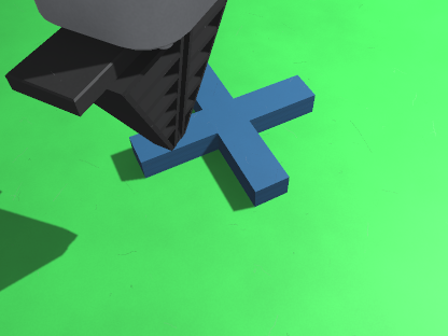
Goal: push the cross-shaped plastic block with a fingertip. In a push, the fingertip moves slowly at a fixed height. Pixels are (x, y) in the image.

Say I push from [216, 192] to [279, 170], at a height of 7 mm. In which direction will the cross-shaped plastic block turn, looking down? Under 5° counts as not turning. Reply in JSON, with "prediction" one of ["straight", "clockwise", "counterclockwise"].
{"prediction": "counterclockwise"}

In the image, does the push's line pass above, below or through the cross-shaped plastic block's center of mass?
Below it

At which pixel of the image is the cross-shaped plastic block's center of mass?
[226, 123]

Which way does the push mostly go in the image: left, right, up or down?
right
